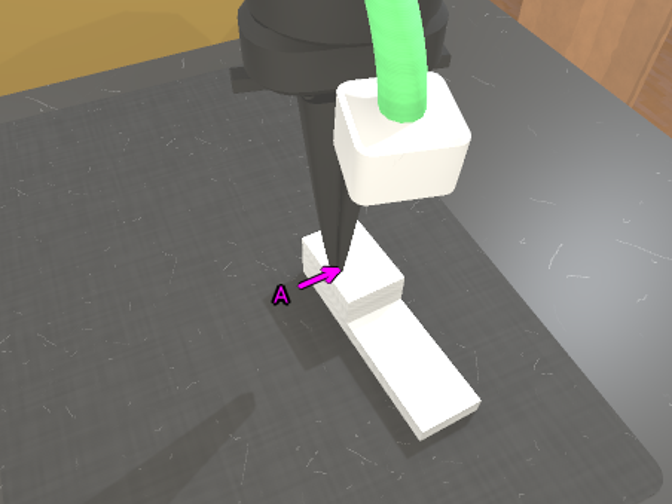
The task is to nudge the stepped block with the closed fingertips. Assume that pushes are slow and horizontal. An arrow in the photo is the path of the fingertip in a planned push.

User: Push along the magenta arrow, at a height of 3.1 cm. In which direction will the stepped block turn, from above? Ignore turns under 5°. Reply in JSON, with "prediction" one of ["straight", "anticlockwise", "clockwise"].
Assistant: {"prediction": "clockwise"}
